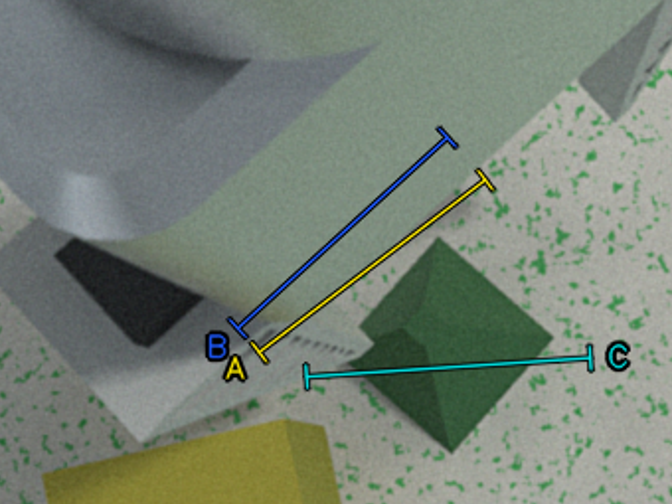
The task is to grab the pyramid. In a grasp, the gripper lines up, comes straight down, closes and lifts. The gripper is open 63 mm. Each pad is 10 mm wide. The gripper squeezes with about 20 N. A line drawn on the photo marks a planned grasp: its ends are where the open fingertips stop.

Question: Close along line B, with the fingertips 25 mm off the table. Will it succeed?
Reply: No.
